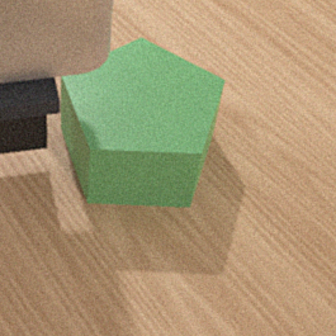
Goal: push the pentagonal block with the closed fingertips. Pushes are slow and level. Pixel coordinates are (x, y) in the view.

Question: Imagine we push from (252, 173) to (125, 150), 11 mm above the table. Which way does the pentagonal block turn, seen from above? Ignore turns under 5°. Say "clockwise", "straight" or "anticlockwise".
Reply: clockwise
